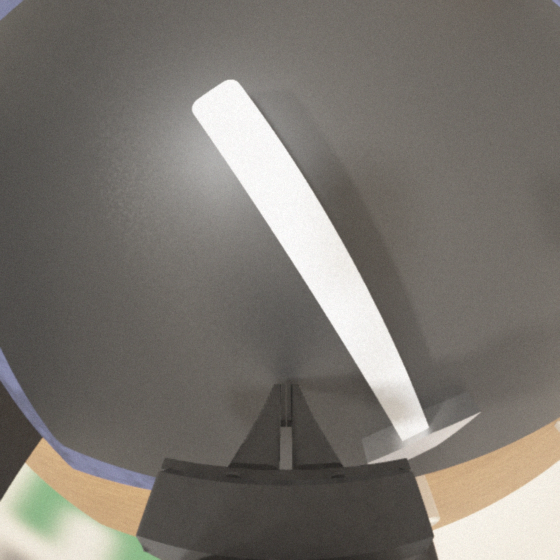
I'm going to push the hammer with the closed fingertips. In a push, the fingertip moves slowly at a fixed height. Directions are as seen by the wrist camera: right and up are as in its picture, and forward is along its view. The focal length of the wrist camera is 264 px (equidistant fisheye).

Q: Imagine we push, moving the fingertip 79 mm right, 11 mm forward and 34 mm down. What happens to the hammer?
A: It slides, and turns clockwise by about 25° (seen from above).
